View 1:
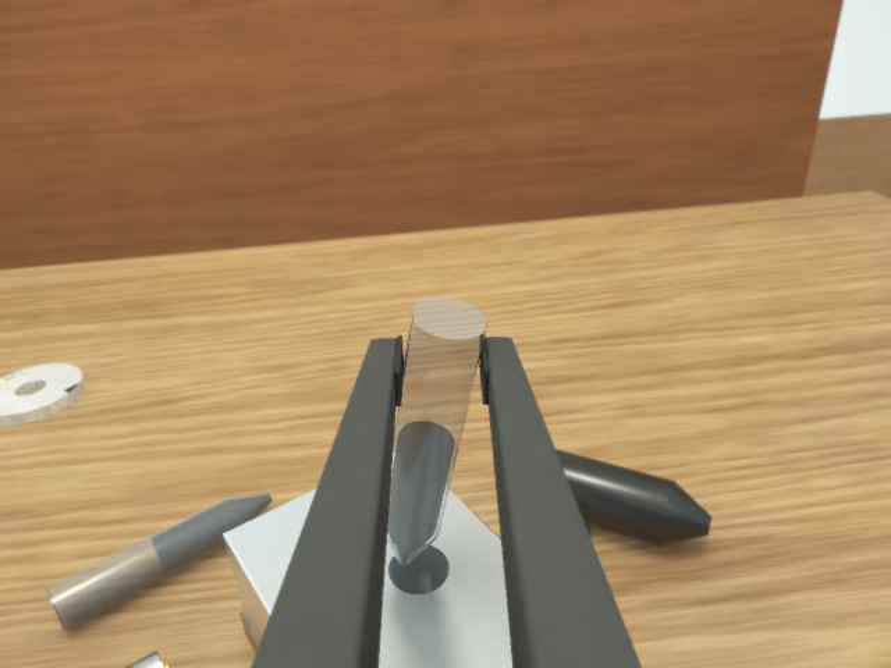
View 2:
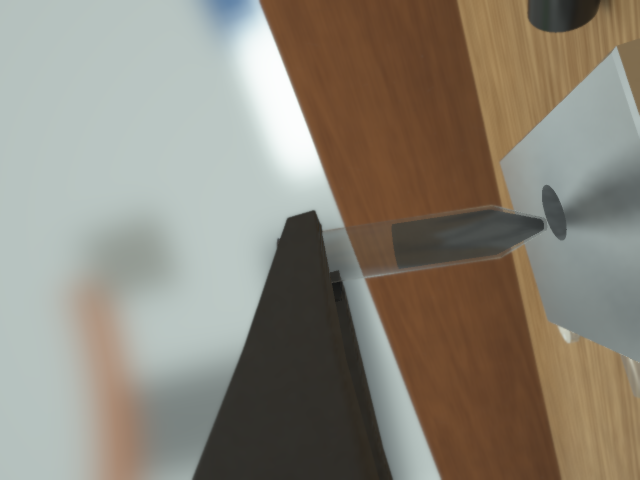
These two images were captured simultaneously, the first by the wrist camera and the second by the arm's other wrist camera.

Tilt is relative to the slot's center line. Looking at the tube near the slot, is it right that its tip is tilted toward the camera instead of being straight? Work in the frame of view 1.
No
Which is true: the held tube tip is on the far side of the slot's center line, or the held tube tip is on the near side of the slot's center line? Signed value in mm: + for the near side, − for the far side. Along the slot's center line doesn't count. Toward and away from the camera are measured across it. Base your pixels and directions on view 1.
-2
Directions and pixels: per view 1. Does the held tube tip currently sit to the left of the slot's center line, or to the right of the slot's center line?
Left
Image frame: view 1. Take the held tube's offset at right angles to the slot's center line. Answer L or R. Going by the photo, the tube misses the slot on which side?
L
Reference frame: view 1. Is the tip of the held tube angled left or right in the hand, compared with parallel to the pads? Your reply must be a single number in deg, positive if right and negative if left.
-9
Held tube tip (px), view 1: (403, 558)
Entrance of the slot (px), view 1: (418, 568)
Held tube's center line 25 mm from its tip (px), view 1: (415, 497)
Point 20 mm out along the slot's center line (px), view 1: (416, 518)
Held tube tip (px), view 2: (544, 224)
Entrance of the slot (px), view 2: (553, 212)
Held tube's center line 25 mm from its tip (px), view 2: (461, 236)
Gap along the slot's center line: 2 mm
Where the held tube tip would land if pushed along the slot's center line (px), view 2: (552, 222)
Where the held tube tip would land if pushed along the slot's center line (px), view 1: (404, 564)
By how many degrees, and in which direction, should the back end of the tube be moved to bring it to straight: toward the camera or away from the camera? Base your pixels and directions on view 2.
7°, away from the camera
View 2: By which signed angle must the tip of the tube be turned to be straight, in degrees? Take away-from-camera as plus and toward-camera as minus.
-7°
